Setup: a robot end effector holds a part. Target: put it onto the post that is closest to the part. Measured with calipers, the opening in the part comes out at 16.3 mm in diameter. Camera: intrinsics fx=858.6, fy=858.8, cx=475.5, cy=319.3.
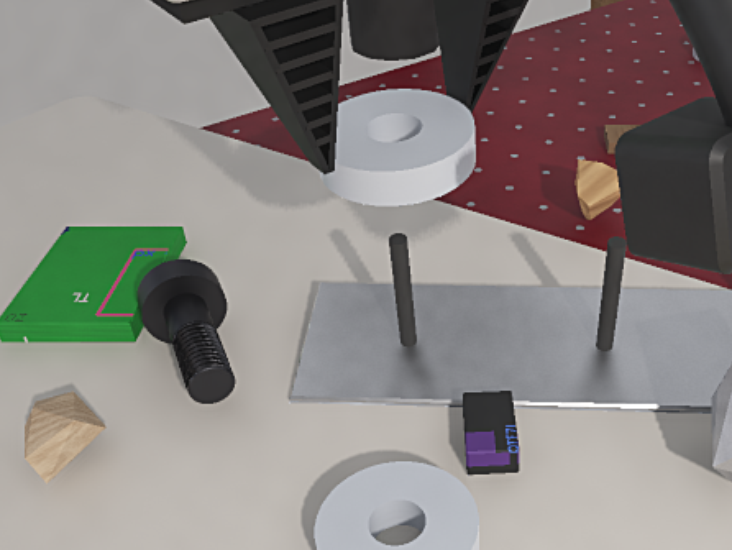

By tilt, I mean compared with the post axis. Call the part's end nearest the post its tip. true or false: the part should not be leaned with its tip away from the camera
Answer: false
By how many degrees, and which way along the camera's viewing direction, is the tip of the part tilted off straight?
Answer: 2° toward the camera
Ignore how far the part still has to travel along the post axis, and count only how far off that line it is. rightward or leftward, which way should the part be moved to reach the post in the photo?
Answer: leftward
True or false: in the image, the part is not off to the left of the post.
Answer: True
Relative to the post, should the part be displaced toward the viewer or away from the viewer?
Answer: Away from the viewer
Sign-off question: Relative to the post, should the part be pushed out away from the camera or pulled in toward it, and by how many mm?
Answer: Out away from the camera, 6.1 mm
